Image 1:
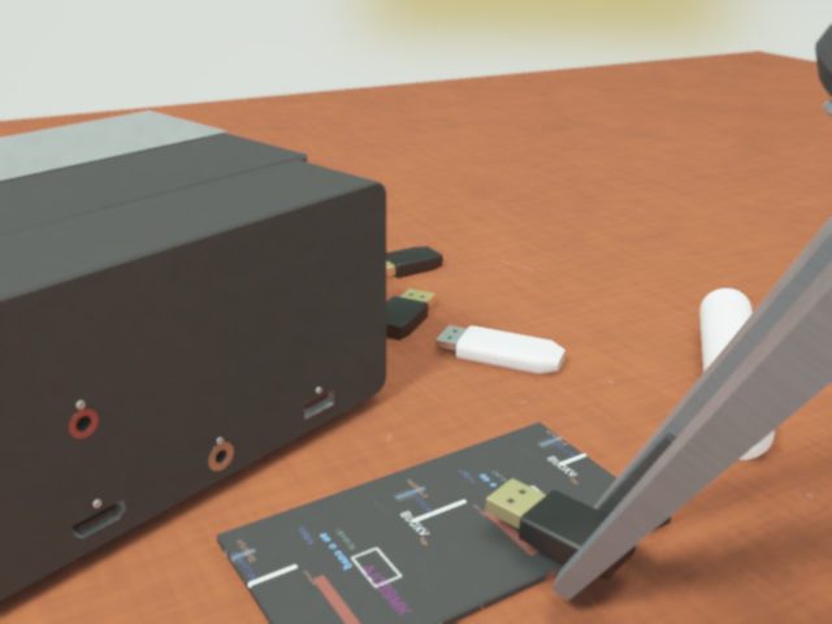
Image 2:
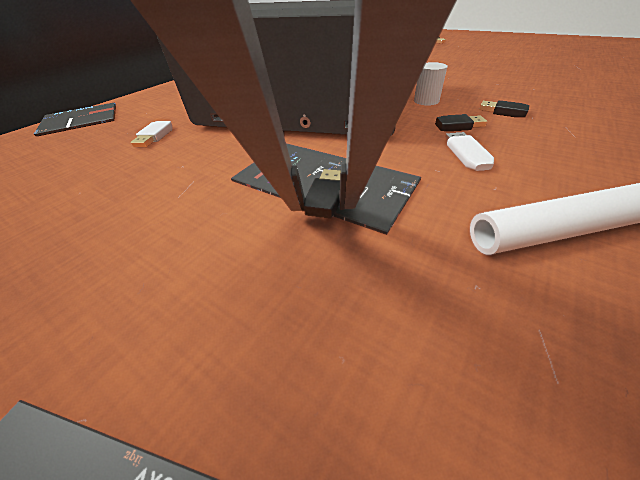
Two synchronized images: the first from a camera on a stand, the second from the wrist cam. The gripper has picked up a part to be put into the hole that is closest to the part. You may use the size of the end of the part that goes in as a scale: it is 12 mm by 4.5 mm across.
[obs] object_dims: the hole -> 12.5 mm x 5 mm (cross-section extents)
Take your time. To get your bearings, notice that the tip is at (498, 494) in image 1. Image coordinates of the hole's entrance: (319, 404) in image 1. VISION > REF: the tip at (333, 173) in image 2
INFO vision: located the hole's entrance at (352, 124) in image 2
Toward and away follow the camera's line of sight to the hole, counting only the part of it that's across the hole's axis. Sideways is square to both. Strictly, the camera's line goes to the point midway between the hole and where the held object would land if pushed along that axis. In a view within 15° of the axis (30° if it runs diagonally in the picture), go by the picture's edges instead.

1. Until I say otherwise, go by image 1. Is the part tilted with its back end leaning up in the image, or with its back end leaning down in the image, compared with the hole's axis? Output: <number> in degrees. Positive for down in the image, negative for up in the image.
0
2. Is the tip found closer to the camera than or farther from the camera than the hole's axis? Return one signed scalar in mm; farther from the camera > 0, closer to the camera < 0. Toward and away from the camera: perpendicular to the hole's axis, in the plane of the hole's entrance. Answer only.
0.1
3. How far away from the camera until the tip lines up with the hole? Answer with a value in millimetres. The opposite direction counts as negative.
-0.1
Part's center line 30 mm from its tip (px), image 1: (596, 543)
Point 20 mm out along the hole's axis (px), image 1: (365, 427)
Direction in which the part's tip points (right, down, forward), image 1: [-0.76, -0.29, 0.59]
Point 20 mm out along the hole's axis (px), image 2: (348, 136)
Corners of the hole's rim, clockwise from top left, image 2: (344, 121), (361, 122), (360, 128), (344, 127)
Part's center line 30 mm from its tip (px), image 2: (321, 203)
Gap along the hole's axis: 69.4 mm
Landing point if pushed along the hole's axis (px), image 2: (353, 125)
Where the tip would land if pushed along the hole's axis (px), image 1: (319, 404)
